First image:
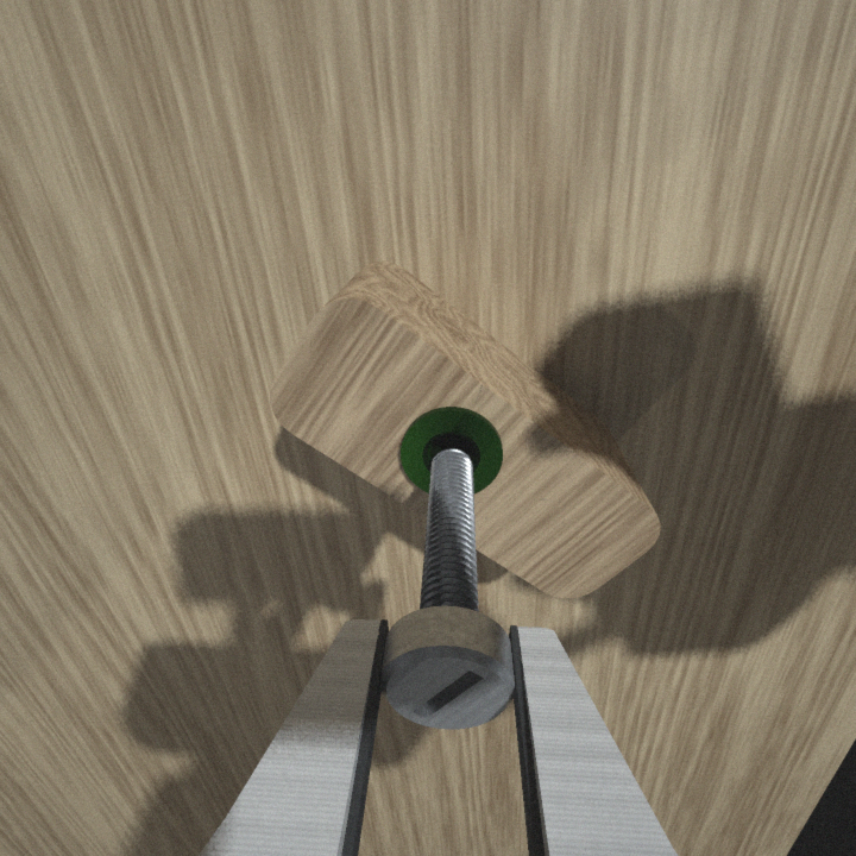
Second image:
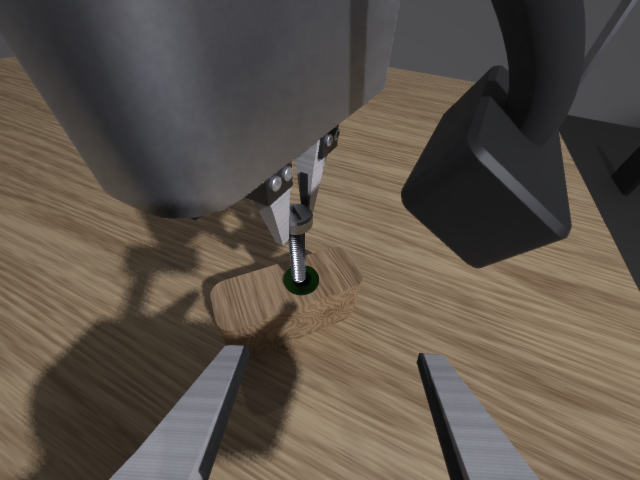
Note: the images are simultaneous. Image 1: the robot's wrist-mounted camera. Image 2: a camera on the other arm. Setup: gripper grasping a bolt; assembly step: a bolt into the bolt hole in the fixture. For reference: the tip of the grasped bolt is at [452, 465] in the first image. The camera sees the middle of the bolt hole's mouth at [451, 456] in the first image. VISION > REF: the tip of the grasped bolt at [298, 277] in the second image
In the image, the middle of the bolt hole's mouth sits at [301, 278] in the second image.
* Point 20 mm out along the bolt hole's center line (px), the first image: [449, 508]
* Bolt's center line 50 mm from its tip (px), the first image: [447, 654]
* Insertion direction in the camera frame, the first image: [0.06, -0.47, 0.88]
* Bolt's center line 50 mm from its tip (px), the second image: [295, 221]
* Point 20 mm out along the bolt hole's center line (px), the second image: [301, 259]
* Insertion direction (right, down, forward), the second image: [-0.06, 0.70, 0.71]
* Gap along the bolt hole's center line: 0.3 mm
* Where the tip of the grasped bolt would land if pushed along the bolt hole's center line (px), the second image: [298, 277]
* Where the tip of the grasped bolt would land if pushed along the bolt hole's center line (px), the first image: [452, 464]
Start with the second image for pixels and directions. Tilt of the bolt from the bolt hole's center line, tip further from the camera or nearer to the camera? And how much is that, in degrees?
Nearer, 1°
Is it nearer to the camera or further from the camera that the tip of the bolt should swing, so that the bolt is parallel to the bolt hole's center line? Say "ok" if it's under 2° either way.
ok
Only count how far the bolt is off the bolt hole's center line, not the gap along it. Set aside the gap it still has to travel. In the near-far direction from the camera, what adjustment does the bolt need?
Move it nearer the camera.
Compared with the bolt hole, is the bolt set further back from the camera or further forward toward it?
Further back
